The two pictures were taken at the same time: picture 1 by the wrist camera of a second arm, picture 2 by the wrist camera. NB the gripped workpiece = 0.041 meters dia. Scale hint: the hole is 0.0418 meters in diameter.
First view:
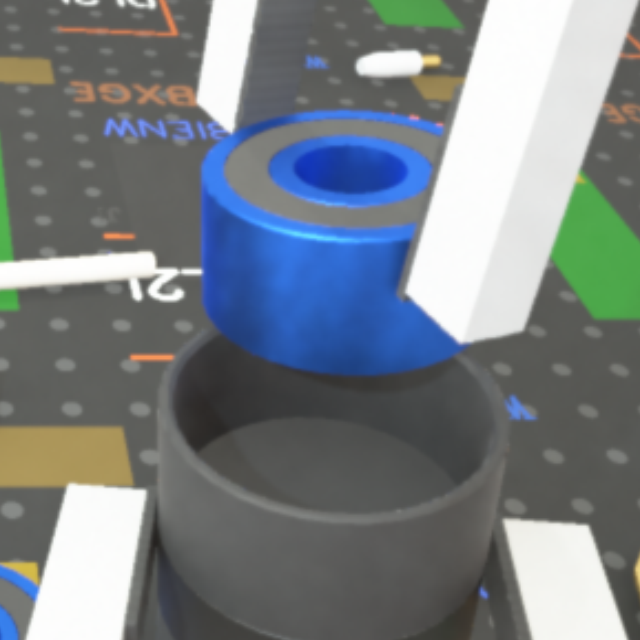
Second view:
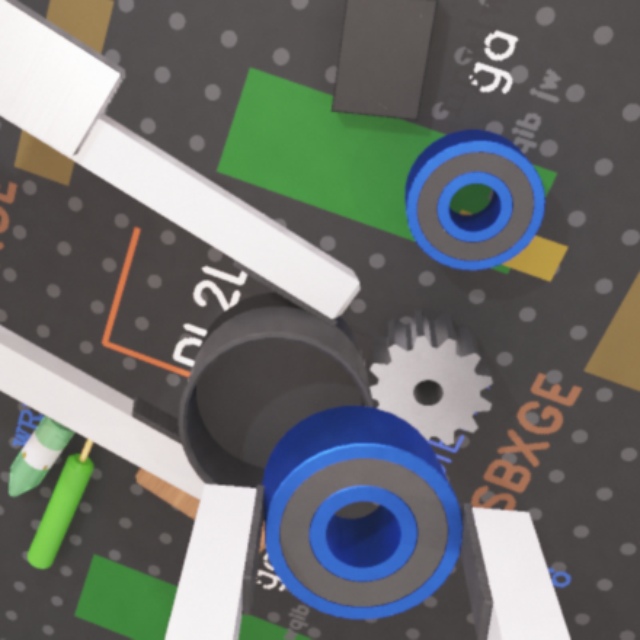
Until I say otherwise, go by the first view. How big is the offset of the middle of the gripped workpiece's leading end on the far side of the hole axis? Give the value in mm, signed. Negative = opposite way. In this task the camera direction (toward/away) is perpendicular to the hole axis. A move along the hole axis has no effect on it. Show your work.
The first view: leading end at (343, 294), hole at (331, 399)
The second view: leading end at (351, 488), hole at (275, 426)
Let g be the gap along the axis, d the offset away from the first view's camera, and s the offset to the right in the first view
s ≈ 0.2 mm
In the first view it looks 15.3 mm out along the axis: 0.78 g + 0.62 d = 15.3
In the second view it looks 18.2 mm across the axis (right is positive): 0.82 d - 0.57 s = 18.2
Solving: g = 1.9 mm, d = 22.3 mm
Final answer: 22.3
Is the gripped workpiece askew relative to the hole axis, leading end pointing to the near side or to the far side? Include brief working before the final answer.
If it were straight, the gripped workpiece would be seen about 56° from end-on
It's seen about 59° from end-on
Its rear end leans 59 - 56 = 3° to the far side, so its leading end points to the near side
Final answer: near side
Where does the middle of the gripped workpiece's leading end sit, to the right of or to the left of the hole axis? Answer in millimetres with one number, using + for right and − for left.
0.2
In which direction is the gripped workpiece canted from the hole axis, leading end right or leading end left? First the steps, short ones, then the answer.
Leading end at (343, 294)
20 mm back along its center line: (350, 171)
If it were straight, that would be at (355, 174)
The difference has a component of 5.3 px left
At about 7.42 px/mm, that's 5.3 / 7.42 = 0.7 mm
Its rear end leans asin(0.7 / 20) = 2° that way, so its leading end points right
Final answer: right
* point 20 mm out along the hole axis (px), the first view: (343, 272)
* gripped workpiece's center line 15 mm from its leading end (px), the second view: (359, 521)
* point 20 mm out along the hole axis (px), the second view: (273, 465)
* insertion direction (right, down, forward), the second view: [0.12, -0.27, 0.96]
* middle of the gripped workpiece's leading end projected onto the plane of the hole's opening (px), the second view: (351, 484)
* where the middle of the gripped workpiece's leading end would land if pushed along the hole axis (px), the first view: (342, 304)
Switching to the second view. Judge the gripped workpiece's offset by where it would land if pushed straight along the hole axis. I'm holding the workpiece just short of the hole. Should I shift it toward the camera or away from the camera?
I should shift it toward the camera.
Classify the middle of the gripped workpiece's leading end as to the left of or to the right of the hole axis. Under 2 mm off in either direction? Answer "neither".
right
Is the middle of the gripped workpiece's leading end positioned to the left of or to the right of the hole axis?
right
